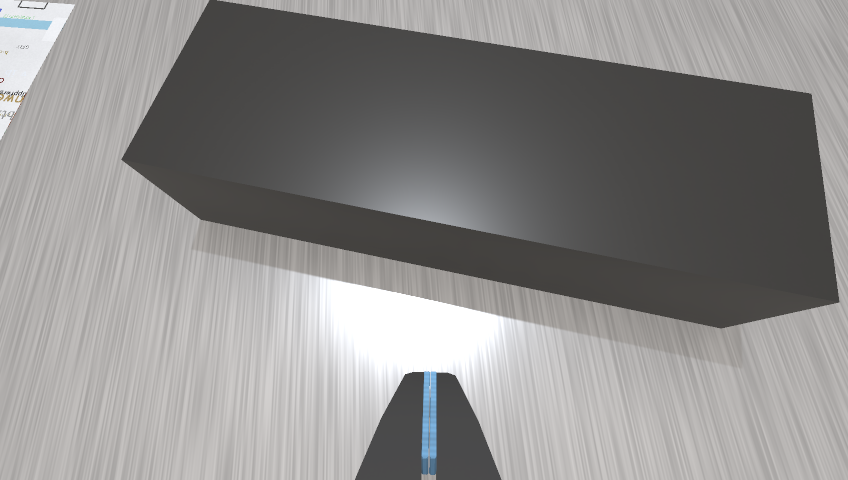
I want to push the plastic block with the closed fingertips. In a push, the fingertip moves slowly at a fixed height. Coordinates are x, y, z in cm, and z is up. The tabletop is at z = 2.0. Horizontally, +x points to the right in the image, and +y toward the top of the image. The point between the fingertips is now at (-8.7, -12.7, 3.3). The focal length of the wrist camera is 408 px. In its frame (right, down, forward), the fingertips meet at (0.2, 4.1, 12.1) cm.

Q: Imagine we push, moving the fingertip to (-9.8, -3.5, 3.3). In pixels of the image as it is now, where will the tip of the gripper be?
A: (401, 122)

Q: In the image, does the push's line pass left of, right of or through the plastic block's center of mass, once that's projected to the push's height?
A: Left of it

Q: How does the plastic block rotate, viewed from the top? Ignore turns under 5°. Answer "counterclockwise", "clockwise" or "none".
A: clockwise

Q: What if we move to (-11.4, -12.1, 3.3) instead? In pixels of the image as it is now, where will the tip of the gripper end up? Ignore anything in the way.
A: (342, 359)
